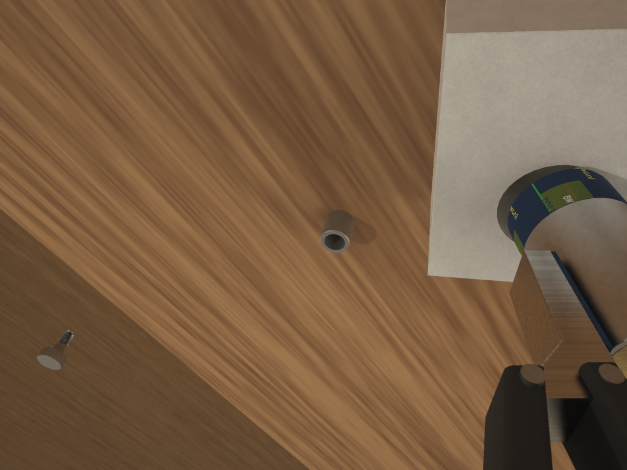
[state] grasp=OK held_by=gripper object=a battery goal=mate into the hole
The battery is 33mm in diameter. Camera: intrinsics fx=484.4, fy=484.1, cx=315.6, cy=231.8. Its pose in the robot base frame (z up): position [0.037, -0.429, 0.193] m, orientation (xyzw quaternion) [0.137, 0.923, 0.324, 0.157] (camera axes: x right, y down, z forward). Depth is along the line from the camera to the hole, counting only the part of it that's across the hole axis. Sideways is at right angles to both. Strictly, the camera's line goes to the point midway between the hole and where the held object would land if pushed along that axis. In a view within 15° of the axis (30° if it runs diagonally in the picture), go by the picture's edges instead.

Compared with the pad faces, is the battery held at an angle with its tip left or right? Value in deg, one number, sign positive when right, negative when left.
0
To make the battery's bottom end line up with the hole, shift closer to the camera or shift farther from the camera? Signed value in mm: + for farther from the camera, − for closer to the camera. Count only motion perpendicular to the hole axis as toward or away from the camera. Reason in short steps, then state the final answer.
Tip at (559, 212), hole at (553, 210)
Gap along the axis ≈ 4.7 mm
Pushed straight in, it lands at (556, 203)
Its miss has a component of 6.2 px closer to the camera
Scale that way ≈ 2.35 px/mm
Offset = 6.2 / 2.35 = 2.6 mm
=> 2.6
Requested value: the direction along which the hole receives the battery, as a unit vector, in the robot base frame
[0.00, 0.00, -1.00]
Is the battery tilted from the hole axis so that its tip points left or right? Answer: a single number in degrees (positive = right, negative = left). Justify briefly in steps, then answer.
Tip at (559, 212)
30 mm back along its center line: (602, 275)
If it were straight, that would be at (577, 277)
The difference has a component of 24.6 px right
At about 4.08 px/mm, that's 24.6 / 4.08 = 6.0 mm
Its tail end leans asin(6.0 / 30) = 12° that way, so its tip points left
=> -12
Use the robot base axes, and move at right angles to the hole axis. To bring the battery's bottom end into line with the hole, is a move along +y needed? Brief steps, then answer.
Move right ≈ -1.5 mm, along [-0.99, -0.11, 0.00]
Move farther from the camera ≈ 2.6 mm, along [-0.11, 0.99, 0.00]
y: -1.5 × -0.11 + 2.6 × 0.99 = 2.7 mm
=> yes
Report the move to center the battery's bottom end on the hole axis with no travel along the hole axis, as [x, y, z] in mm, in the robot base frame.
[1.2, 2.8, 0.0]
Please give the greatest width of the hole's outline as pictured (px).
119
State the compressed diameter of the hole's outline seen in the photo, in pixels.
83
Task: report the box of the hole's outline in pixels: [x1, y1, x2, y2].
[496, 165, 614, 250]
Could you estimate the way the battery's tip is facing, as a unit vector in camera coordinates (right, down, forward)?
[0.00, -0.62, 0.79]
